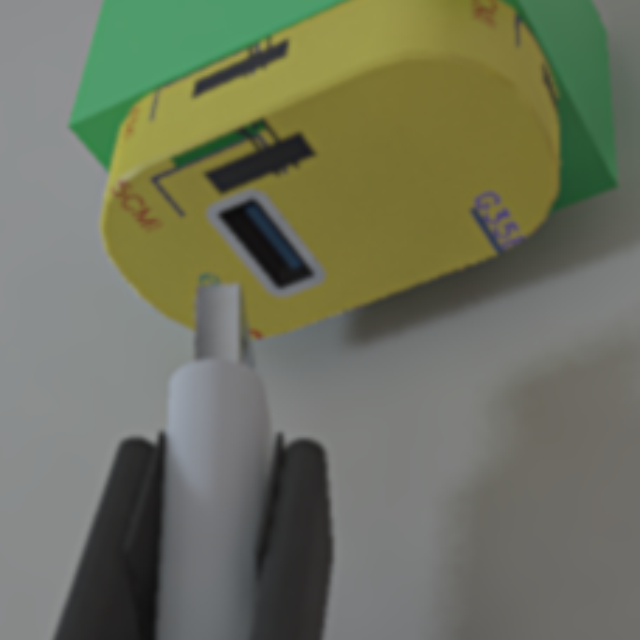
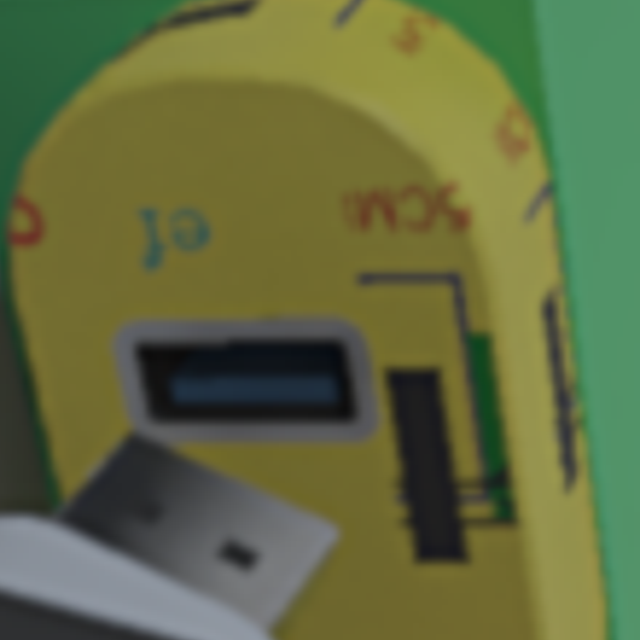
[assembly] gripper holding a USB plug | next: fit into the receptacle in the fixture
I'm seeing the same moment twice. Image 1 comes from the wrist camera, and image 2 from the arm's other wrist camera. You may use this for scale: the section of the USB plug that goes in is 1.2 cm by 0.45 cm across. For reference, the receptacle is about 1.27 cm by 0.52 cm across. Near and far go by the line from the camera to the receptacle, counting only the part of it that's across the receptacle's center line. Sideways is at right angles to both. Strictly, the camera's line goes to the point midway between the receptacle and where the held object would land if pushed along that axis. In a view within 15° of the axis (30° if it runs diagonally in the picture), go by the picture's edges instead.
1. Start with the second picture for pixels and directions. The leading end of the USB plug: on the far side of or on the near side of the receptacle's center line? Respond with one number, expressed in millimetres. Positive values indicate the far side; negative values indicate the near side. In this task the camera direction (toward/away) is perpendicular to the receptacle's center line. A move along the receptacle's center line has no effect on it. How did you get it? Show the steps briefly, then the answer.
The second picture: tip at (225, 509), receptacle at (246, 381)
The first picture: tip at (226, 323), receptacle at (267, 244)
Let g be the gap along the axis, d the offset away from the second picture's camera, and s the offset to the right in the second picture
s ≈ 2.9 mm
In the second picture it looks 5.9 mm out along the axis: 0.53 g + 0.85 d - 0.01 s = 5.9
In the first picture it looks 8.6 mm out along the axis: 0.67 g + 0.02 d - 0.74 s = 8.6
Solving: g = 16.1 mm, d = -3.1 mm
So: -3.1
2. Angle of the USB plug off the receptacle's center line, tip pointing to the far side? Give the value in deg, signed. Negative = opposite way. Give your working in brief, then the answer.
If it were straight, the USB plug would be seen about 34° from end-on
It's seen about 40° from end-on
Its tail end leans 40 - 34 = 6° to the far side, so its tip points to the near side
So: -6
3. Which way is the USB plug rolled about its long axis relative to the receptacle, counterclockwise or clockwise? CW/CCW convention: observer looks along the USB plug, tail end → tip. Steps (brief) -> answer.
Across its tip, its midline runs from (120, 458) to (330, 560)
Matched to the receptacle, that would run from (120, 504) to (332, 514)
So it's rolled about 27° clockwise
So: Clockwise
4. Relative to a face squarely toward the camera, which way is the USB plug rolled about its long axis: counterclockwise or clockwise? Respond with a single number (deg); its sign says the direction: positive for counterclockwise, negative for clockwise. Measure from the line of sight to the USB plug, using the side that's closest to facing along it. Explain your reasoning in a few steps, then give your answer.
Across its tip, its midline runs from (120, 458) to (330, 560)
Square to the camera, that would run from (131, 435) to (317, 582)
So it's rolled about 16° counterclockwise
So: 16
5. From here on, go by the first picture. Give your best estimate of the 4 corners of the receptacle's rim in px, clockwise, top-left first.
(215, 212), (255, 196), (317, 275), (278, 290)
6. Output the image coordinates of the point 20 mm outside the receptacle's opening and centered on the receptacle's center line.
(249, 374)
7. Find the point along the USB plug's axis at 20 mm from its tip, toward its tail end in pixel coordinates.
(222, 479)
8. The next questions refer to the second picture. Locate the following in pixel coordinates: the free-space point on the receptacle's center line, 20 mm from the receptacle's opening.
(125, 550)
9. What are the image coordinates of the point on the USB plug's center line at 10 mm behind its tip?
(144, 612)
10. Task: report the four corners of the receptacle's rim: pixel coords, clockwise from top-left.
(131, 340), (347, 336), (361, 423), (149, 425)
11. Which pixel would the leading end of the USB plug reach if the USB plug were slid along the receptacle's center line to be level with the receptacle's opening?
(316, 374)
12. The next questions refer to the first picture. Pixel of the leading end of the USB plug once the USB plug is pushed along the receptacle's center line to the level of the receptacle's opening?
(243, 219)
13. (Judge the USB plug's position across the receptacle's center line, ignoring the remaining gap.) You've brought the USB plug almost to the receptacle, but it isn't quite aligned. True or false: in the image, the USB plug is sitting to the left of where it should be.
True
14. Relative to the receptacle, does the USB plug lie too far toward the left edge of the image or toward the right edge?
It lies too far toward the left edge.
